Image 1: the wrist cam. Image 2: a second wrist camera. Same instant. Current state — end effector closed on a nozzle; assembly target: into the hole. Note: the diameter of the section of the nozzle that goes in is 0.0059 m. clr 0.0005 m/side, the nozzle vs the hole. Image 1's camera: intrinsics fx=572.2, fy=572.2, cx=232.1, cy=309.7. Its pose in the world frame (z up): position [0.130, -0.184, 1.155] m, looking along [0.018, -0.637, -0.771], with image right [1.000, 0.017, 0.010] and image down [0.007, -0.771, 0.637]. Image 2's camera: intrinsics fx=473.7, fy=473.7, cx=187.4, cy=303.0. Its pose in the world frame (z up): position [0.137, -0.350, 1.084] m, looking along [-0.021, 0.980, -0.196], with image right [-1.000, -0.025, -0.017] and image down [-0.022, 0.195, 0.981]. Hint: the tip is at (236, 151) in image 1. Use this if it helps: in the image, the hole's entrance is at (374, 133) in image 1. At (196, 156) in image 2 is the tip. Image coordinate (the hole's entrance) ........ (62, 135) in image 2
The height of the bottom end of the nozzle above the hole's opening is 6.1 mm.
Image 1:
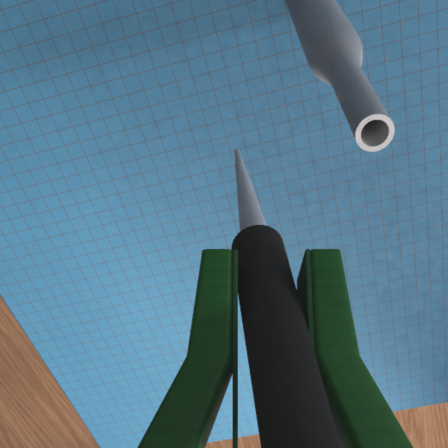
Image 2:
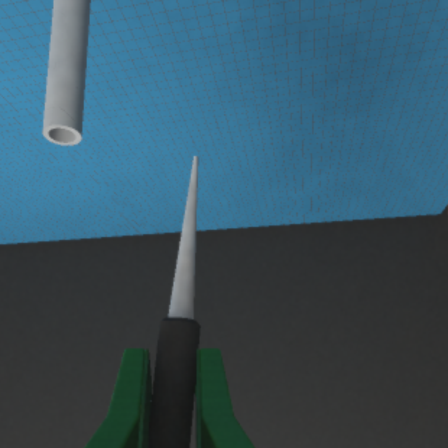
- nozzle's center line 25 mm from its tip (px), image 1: (247, 201)
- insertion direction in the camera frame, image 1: [-0.01, -0.64, 0.77]
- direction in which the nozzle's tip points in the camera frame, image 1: [-0.08, -0.63, 0.77]
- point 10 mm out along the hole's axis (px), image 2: (59, 172)
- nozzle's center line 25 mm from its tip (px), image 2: (186, 253)
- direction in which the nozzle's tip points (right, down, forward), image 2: [0.09, -0.98, 0.19]
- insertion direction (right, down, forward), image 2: [0.02, -0.98, 0.20]
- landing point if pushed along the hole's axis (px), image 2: (196, 134)
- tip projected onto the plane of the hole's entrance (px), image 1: (236, 140)

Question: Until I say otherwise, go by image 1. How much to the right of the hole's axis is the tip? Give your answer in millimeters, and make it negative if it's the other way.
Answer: -32.8

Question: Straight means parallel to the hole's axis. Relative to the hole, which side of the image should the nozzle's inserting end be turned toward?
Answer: Right

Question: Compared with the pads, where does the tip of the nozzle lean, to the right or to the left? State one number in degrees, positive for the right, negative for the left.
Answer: -5

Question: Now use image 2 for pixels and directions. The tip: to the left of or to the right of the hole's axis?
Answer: right

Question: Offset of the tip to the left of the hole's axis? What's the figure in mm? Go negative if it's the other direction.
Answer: -33.5
